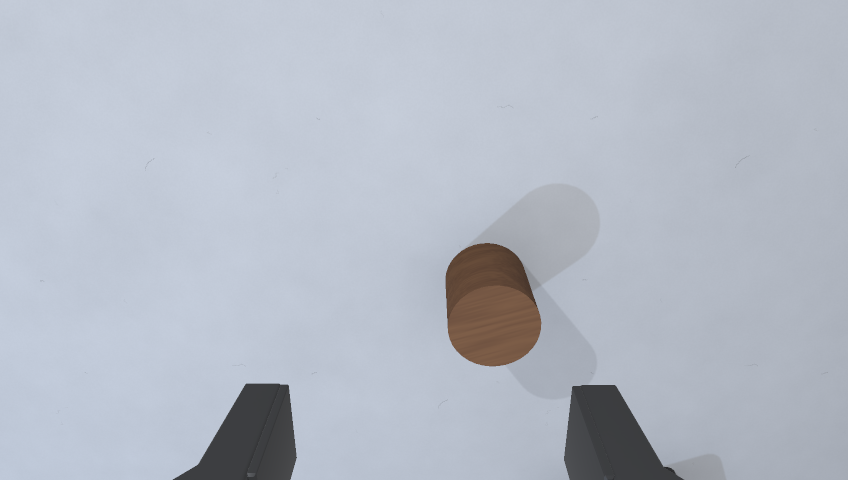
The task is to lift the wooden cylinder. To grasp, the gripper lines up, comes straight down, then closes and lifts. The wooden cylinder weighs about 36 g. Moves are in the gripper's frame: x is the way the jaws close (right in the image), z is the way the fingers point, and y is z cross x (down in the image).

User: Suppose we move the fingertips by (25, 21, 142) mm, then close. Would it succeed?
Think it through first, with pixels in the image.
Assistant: Open fingertips: (410, 262) and (553, 262)
Their height above the table: 5 mm
Way in: clear.
The fingers overlap it by 41 mm from their tips.
Width at the pads: 40 mm
Once gripped, the pads press on it about 5° from head-on.
Weight: about 36 g
Center of mass: (489, 301), 12 mm horizontally from the middle of where it's gripped
The pads can hold that.
Answer: Yes

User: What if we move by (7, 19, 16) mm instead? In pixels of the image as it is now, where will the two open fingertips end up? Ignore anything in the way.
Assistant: (335, 437) and (574, 438)

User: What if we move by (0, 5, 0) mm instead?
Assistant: (295, 438) and (565, 439)

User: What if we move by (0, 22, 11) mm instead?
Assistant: (308, 455) and (552, 456)

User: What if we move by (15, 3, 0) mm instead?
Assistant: (354, 431) and (626, 432)
